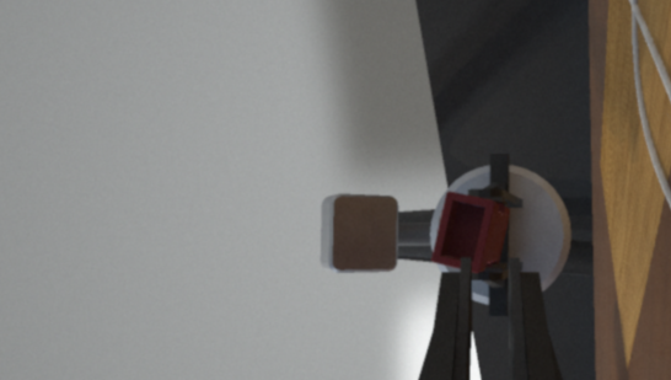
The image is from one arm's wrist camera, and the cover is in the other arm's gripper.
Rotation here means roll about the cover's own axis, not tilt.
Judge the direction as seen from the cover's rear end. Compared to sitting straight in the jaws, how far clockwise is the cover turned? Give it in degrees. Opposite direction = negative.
-12
